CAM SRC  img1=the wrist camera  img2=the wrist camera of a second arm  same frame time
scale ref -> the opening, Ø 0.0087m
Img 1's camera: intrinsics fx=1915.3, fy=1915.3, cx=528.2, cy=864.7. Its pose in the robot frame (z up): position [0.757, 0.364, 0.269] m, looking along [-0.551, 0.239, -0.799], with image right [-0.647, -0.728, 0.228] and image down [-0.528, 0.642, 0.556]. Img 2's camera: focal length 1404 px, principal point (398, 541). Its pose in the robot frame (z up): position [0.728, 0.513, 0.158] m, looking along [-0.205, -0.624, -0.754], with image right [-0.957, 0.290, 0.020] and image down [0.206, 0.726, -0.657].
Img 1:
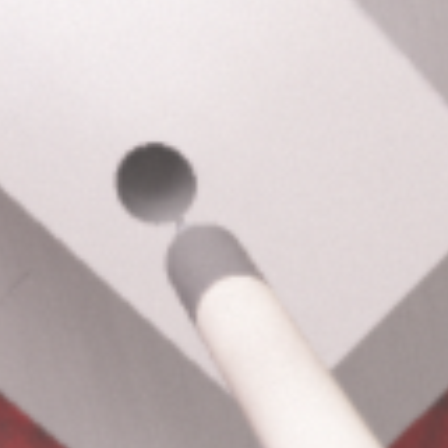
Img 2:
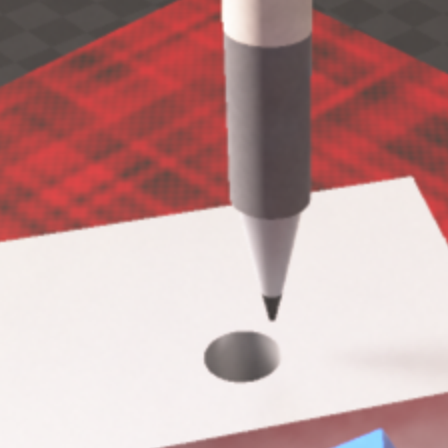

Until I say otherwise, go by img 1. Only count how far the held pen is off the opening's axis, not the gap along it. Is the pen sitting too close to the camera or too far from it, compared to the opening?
Too far

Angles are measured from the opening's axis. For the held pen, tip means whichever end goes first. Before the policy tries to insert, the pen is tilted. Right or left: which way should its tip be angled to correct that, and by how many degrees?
Right, 5 degrees

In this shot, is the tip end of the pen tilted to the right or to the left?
It's tilted to the left.
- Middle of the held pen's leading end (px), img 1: (180, 223)
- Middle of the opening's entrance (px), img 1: (156, 184)
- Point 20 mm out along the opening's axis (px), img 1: (170, 238)
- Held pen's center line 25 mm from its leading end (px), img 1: (224, 294)
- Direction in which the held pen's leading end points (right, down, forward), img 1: [-0.31, -0.54, 0.78]
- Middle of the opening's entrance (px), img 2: (242, 356)
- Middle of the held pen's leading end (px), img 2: (272, 319)
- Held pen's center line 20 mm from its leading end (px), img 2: (269, 152)
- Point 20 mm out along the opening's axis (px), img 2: (230, 206)
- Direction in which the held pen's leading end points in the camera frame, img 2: [-0.05, 0.72, 0.70]
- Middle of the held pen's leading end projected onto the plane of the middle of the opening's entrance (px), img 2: (274, 353)
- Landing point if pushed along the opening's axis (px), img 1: (177, 210)
